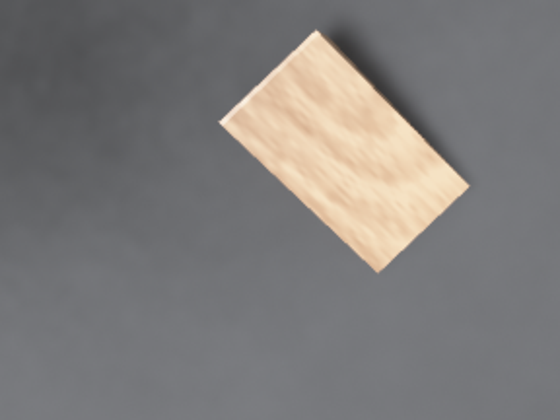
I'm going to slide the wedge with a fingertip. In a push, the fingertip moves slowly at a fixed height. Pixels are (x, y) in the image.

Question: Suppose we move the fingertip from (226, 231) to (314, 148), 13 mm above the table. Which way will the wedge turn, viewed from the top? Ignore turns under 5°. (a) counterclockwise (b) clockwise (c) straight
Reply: c
